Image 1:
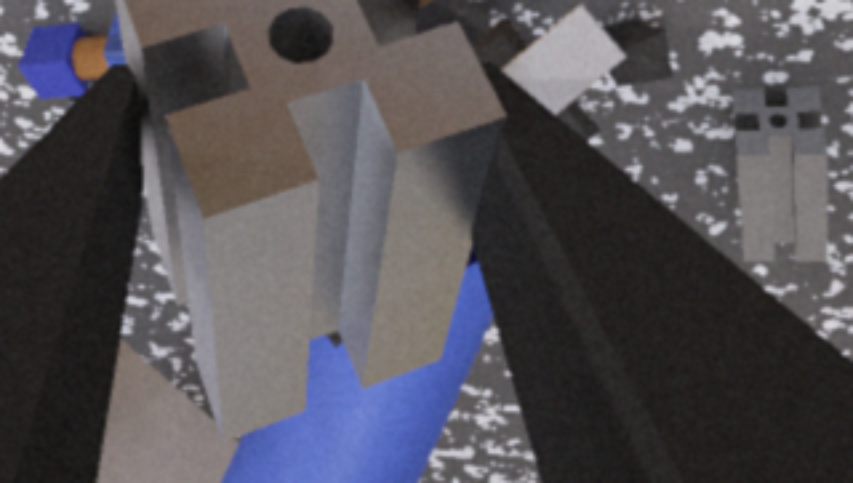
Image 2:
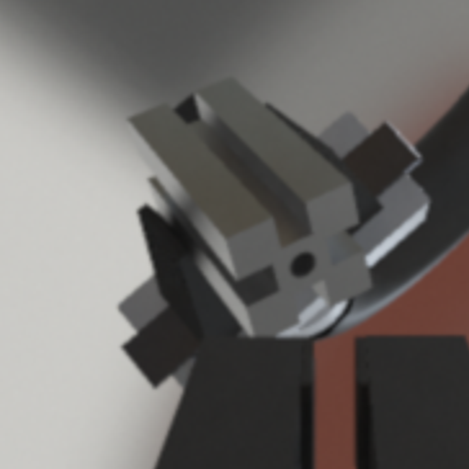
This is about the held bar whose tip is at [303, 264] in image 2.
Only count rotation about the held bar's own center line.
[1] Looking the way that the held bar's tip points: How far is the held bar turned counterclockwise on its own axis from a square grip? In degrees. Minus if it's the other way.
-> 20
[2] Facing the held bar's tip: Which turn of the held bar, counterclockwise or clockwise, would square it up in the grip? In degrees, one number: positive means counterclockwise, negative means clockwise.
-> 20
